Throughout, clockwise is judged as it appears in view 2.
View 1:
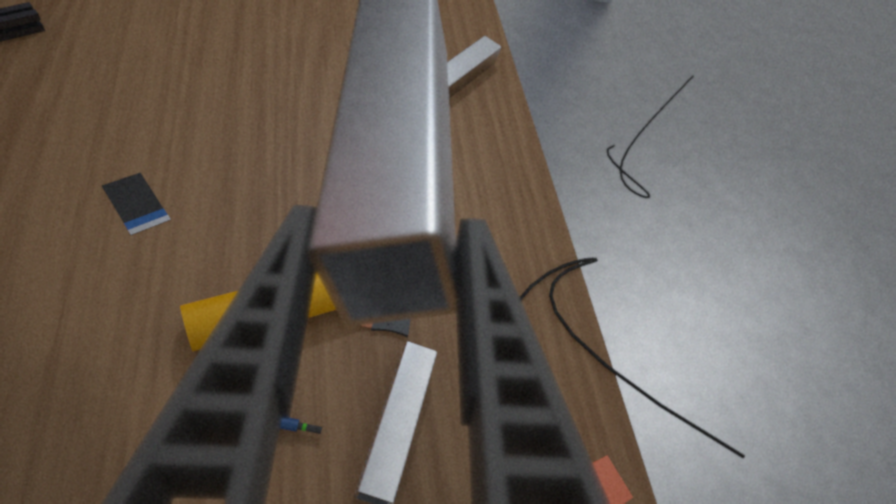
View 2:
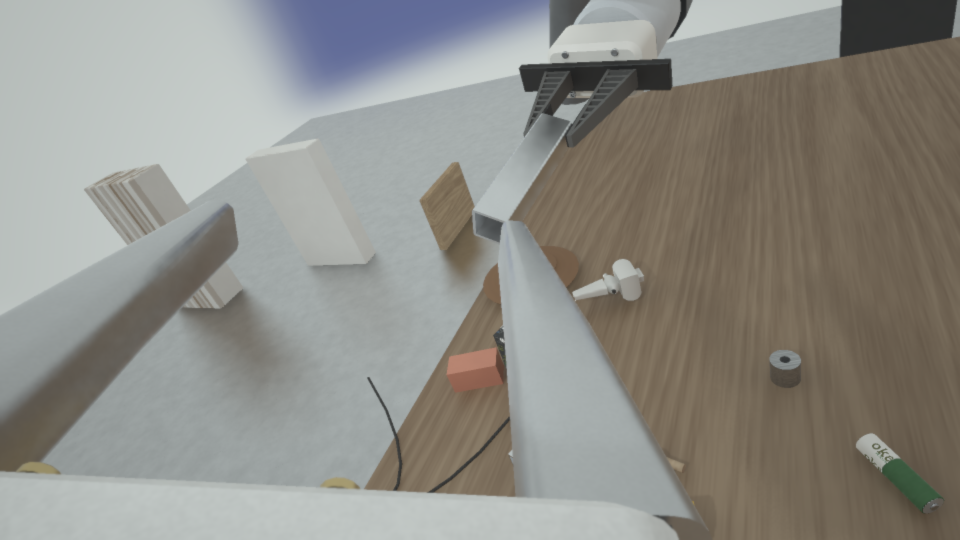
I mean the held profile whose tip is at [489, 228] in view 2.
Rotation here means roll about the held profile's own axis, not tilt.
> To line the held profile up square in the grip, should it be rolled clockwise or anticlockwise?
anticlockwise
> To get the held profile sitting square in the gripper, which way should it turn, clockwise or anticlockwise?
anticlockwise
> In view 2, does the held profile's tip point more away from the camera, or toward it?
toward
